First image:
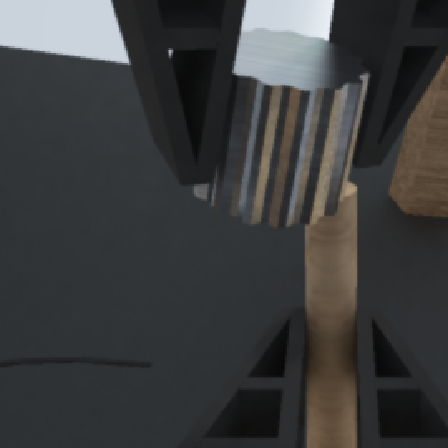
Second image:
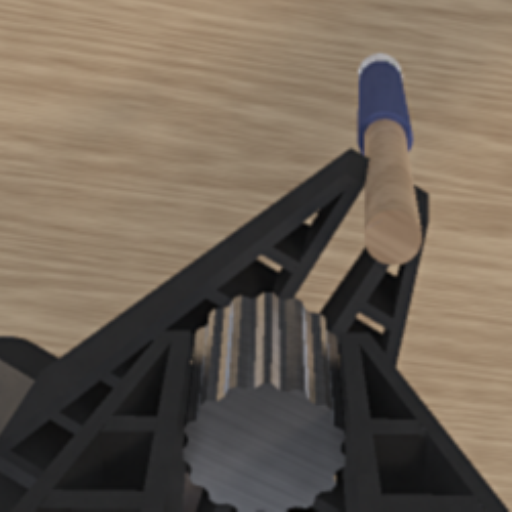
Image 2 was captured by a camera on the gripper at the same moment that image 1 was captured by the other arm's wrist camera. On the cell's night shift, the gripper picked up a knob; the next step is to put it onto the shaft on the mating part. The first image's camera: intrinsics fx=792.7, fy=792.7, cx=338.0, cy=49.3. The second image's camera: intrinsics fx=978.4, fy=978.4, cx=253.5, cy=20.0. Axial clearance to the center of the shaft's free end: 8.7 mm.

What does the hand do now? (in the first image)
Tilt the knob's rear end 10 degrees left and 8 degrees to the far side, pivoting on its leading end. Shift the knob 8.8 mm right and 20.0 mm to the far side. Then push it straight on.
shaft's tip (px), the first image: [330, 188]
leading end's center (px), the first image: [267, 184]
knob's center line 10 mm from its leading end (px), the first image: [279, 112]
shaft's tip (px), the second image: [393, 237]
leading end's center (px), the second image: [265, 354]
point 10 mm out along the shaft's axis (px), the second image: [395, 264]
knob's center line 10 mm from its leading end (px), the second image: [264, 407]
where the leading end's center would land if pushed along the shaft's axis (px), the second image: [271, 326]
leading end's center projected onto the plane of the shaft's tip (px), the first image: [268, 248]
